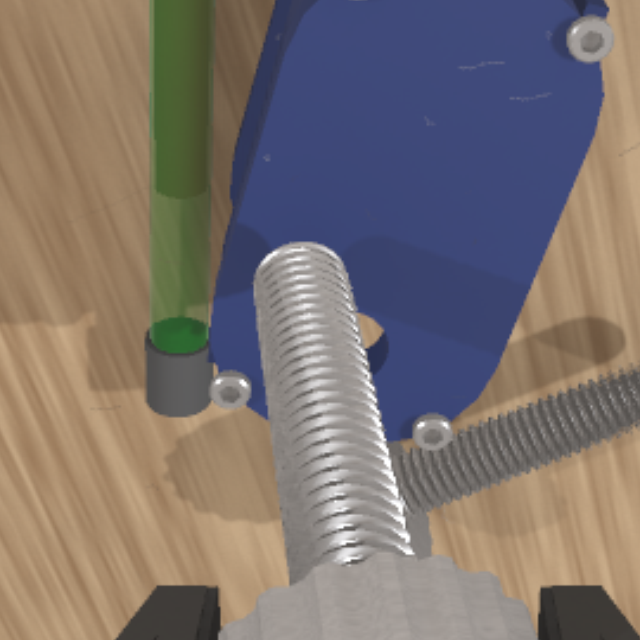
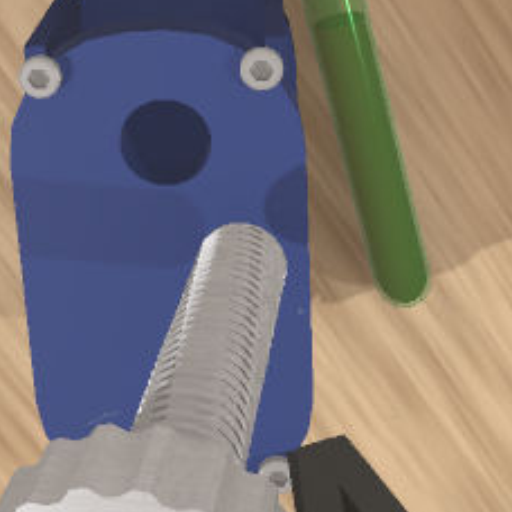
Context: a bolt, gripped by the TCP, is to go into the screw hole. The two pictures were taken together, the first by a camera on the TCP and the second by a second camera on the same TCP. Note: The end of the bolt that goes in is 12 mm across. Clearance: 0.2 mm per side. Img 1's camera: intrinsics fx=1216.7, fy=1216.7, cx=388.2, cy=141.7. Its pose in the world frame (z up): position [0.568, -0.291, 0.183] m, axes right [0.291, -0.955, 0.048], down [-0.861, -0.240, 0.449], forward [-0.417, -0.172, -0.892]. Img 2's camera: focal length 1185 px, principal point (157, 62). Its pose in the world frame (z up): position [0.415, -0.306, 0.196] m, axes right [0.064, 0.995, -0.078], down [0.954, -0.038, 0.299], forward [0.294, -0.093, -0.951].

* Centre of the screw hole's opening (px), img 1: (343, 348)
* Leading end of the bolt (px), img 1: (300, 278)
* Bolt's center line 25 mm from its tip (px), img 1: (324, 413)
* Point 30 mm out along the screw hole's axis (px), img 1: (347, 505)
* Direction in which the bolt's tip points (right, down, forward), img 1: [-0.17, -0.48, 0.86]
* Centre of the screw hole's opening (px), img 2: (165, 142)
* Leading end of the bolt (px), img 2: (242, 262)
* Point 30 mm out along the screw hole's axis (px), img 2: (146, 241)
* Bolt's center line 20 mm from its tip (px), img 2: (219, 340)
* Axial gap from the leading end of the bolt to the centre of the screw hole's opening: 8 mm
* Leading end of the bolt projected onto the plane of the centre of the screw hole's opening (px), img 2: (243, 236)
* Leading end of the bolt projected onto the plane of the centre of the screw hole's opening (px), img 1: (301, 247)
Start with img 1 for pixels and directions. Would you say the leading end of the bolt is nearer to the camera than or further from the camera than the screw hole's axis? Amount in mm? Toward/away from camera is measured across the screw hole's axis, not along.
16 mm nearer
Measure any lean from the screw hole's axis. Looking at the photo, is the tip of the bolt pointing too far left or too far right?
It's pointing too far left.
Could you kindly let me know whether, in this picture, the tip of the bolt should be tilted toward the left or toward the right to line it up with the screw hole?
The tip should be tilted toward the right.
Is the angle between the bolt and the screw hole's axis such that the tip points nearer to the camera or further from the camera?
Nearer
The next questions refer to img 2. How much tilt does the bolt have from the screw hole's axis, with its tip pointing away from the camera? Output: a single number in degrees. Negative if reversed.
-1
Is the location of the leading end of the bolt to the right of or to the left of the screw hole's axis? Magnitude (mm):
12 mm right
